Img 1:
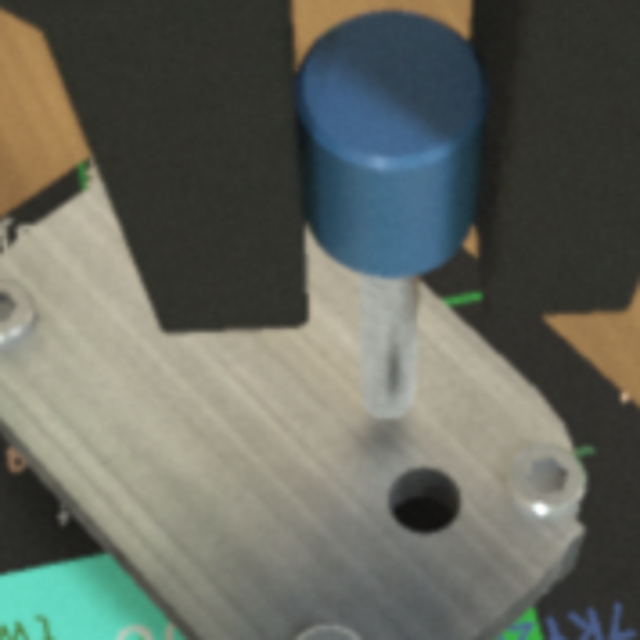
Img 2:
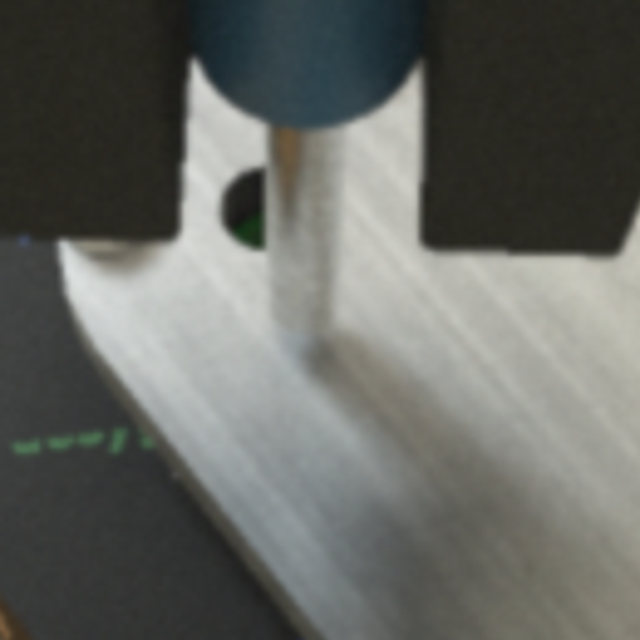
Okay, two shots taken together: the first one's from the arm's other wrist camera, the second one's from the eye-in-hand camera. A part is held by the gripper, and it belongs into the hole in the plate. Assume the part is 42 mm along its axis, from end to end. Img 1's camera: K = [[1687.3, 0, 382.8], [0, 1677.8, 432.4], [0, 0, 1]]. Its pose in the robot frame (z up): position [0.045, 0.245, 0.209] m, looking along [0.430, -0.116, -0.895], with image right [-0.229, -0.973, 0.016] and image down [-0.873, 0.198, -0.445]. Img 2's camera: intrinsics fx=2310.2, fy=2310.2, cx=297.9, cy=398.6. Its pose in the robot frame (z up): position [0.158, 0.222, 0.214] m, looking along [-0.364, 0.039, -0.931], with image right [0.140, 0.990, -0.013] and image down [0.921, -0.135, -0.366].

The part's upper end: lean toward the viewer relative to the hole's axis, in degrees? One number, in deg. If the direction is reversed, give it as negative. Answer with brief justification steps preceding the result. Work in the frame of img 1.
If it were straight, the part would be seen about 28° from end-on
It's seen about 25° from end-on
Its upper end leans 28 - 25 = 3° toward the viewer, so its leading end points away from the viewer
=> +3
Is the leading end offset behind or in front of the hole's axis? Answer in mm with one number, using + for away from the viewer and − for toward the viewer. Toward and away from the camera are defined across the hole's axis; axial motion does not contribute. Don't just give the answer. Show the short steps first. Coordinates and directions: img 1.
Img 1: leading end at (387, 397), hole at (424, 500)
Img 2: leading end at (303, 304), hole at (266, 208)
Let g be the gap along the axis, d the offset away from img 1's camera, and s the offset to the right in img 1
s ≈ -3.4 mm
In img 1 it looks 7.8 mm out along the axis: 0.41 g + 0.91 d + 0.03 s = 7.8
In img 2 it looks -5.7 mm out along the axis: 0.44 g - 0.88 d + 0.19 s = -5.7
Solving: g = 3.1 mm, d = 7.3 mm
=> +7.3
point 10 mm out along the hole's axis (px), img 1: (429, 444)
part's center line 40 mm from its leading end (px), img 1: (391, 100)
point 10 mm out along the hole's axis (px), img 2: (261, 130)
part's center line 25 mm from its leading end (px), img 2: (306, 74)
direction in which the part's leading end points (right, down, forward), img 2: [0.00, 0.41, 0.91]
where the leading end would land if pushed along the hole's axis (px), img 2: (304, 325)
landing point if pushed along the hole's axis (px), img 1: (386, 415)
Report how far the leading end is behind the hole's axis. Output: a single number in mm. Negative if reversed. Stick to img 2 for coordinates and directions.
-7.8
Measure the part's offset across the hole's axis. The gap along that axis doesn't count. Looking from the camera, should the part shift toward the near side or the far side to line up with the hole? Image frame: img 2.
Far side
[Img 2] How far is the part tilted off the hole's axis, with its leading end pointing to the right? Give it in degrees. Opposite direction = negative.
-1
